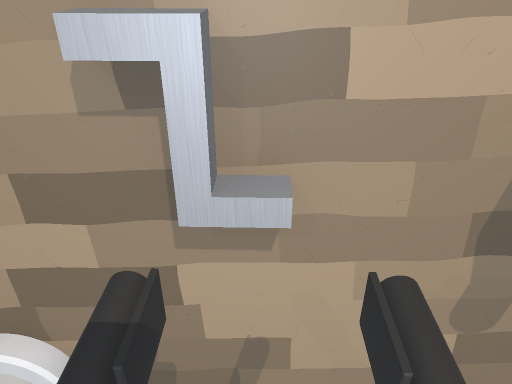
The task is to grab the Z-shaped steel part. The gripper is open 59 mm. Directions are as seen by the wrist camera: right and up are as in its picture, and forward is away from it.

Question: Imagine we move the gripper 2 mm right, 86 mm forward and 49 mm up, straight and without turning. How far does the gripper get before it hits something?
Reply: About 77 mm

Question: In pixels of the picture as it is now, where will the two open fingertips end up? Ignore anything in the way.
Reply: (207, 155) and (321, 156)

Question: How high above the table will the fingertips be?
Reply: 0 mm
